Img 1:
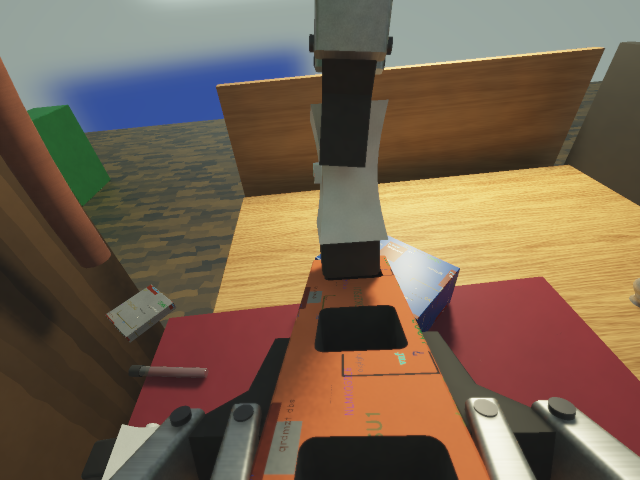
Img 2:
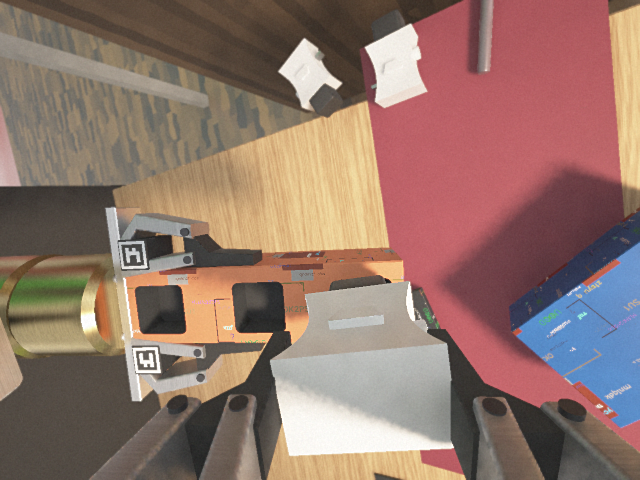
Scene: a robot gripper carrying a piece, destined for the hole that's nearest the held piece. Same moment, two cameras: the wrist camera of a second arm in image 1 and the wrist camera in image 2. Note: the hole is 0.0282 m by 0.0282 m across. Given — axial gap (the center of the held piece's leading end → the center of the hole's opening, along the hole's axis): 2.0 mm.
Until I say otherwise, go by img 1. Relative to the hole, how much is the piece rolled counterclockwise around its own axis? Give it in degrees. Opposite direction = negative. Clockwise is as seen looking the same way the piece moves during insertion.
6
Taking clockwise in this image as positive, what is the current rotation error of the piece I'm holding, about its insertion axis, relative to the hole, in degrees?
-6°
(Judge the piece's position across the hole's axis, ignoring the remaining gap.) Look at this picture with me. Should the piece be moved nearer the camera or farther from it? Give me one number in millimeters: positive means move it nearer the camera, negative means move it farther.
-2.3 mm
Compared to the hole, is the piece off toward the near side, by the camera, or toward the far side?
Toward the near side, 2.3 mm.
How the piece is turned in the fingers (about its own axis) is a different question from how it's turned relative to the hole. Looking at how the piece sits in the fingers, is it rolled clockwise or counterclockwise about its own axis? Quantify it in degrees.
6° counterclockwise
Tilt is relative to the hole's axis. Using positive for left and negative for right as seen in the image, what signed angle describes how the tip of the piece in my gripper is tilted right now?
2°
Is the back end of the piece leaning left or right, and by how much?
Right, 2°
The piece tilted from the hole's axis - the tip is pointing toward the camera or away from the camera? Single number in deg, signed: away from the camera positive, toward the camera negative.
1
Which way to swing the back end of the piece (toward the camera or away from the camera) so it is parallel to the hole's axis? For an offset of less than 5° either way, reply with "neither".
neither
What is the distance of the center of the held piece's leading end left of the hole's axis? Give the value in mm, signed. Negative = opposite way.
2.0
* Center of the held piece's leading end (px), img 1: (348, 266)
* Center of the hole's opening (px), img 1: (352, 268)
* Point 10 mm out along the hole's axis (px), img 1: (351, 250)
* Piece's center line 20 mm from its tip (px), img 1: (347, 228)
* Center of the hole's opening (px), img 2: (364, 305)
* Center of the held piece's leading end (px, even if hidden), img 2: (360, 303)
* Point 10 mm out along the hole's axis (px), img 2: (365, 312)
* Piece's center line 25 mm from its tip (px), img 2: (360, 324)
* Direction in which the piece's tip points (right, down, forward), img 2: [0.12, -0.15, 0.98]
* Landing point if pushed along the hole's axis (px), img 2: (360, 301)
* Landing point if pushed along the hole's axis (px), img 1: (348, 270)
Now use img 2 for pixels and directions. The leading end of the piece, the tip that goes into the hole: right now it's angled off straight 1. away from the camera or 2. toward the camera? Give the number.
2
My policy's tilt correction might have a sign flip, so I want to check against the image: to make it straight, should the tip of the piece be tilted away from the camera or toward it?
The tip should be tilted away from the camera.
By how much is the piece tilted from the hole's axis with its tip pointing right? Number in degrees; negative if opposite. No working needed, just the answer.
1
